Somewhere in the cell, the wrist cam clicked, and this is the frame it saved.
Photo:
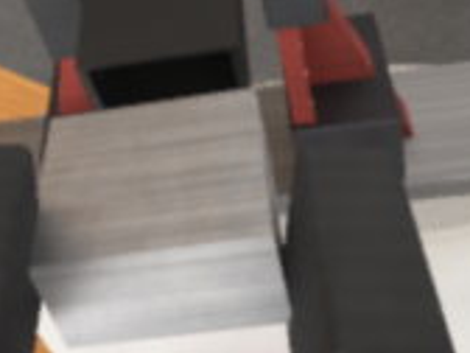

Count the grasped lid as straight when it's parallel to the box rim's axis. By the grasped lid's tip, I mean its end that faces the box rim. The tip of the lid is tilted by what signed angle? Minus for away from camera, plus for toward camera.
-8.5°
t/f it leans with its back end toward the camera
true
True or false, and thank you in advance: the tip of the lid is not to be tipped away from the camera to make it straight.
True
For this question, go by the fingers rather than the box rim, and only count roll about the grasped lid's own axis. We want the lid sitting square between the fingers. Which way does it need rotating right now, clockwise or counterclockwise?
It needs rotating clockwise, by 12.8°.
